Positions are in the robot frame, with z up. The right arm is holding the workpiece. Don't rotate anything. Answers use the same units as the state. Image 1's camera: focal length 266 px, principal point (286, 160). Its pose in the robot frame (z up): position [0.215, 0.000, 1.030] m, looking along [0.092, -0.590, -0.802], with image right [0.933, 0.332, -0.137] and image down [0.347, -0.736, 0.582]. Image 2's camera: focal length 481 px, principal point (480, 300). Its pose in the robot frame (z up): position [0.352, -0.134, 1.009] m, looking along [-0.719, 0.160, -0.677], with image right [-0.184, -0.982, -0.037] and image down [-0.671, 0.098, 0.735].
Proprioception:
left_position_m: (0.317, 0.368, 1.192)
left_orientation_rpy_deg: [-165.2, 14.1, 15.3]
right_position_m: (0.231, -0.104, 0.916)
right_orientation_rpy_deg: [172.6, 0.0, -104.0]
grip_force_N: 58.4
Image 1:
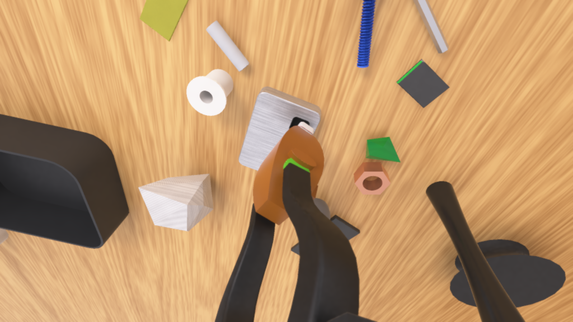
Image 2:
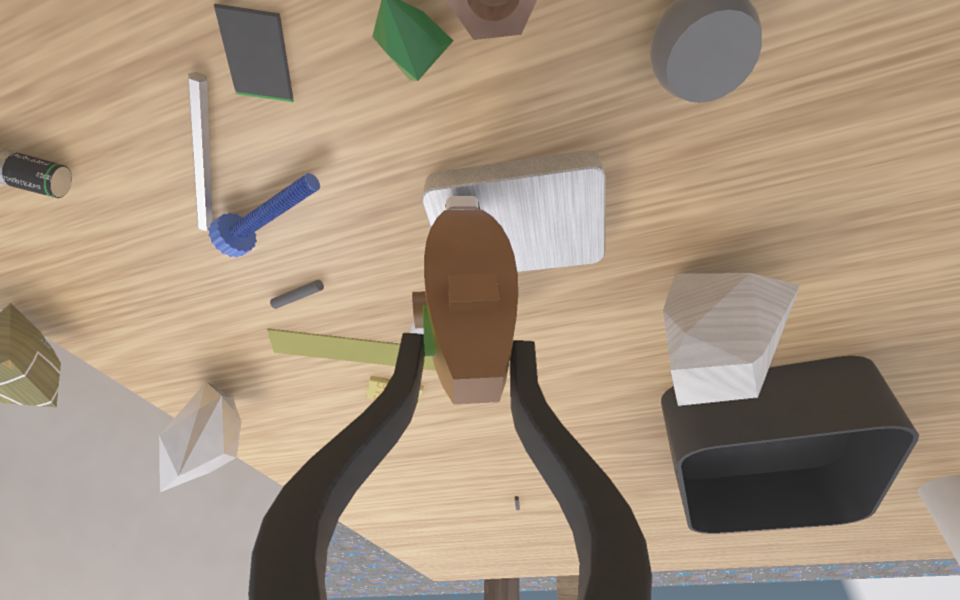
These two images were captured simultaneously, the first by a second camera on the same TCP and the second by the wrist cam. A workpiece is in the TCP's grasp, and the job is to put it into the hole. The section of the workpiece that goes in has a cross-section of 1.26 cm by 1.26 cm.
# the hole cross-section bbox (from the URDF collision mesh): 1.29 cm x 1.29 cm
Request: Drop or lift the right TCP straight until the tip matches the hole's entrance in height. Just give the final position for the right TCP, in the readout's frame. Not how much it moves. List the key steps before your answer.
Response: Now at (0.231, -0.104, 0.916)
Move by (0.000, 0.000, -0.003)
x: 0.231 + 0.000 = 0.231
y: -0.104 + 0.000 = -0.104
z: 0.916 - 0.003 = 0.913
So: (0.231, -0.104, 0.913)

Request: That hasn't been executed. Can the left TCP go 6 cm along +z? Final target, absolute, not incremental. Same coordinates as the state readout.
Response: (0.317, 0.368, 1.252)
